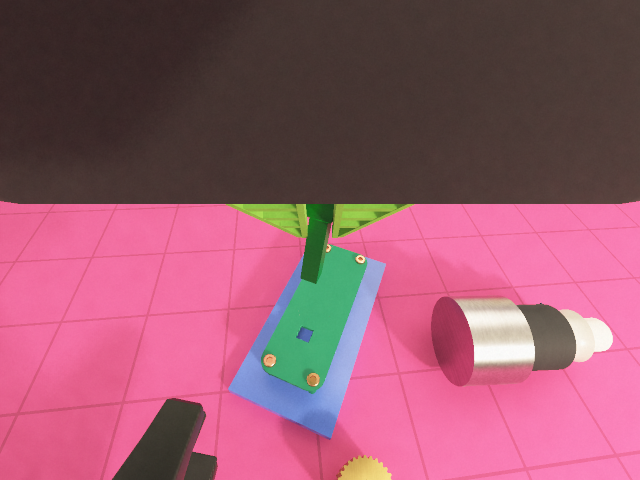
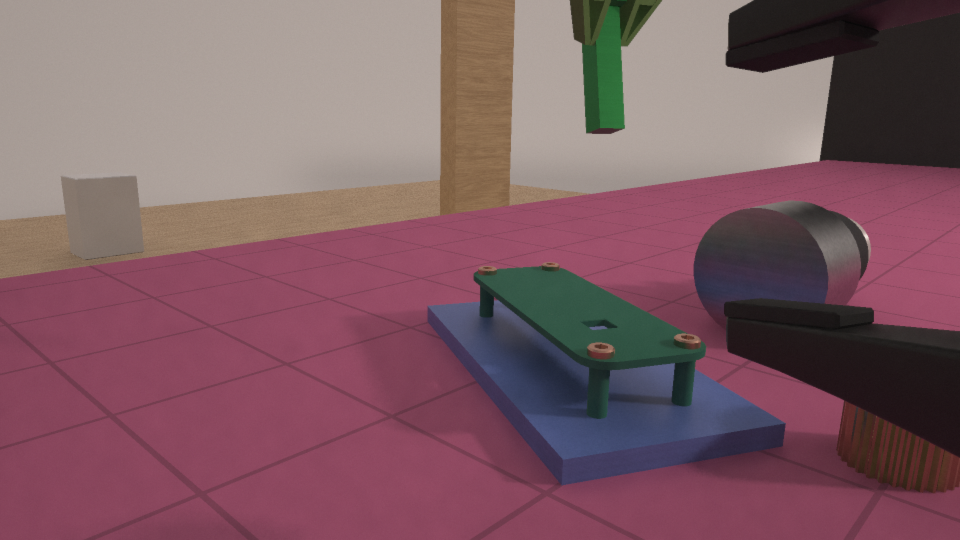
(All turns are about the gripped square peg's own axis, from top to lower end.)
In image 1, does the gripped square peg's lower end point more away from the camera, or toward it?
away
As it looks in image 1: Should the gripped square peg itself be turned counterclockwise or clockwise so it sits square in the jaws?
counterclockwise
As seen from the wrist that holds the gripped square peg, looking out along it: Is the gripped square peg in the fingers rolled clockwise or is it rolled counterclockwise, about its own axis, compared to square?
clockwise
